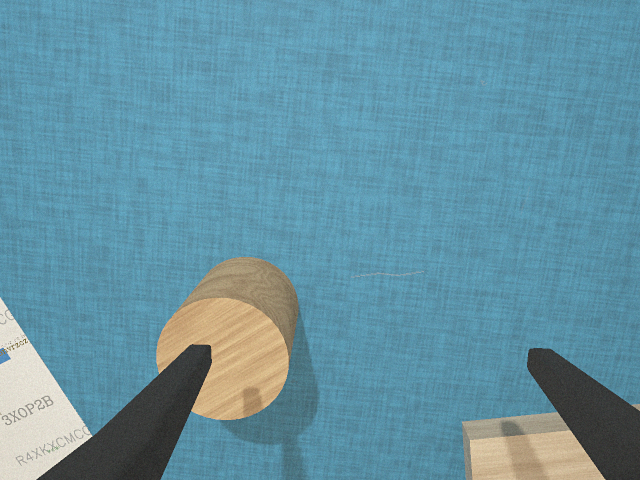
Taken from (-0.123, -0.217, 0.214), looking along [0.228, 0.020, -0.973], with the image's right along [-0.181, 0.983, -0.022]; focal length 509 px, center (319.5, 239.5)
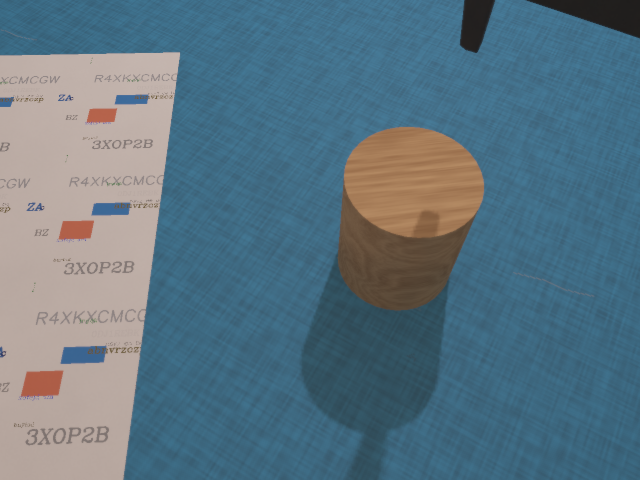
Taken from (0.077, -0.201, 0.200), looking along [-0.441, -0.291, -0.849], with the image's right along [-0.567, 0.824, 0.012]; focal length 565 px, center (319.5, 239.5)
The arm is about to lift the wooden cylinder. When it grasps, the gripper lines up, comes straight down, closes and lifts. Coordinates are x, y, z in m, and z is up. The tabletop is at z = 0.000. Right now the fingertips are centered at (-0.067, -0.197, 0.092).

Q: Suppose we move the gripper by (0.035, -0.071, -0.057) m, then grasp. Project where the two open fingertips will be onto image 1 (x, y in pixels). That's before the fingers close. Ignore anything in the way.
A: (51, 337) and (264, 340)

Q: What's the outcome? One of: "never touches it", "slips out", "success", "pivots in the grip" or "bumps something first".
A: bumps something first

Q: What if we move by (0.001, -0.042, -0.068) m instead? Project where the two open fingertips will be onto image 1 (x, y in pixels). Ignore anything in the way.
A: (144, 261) and (354, 262)
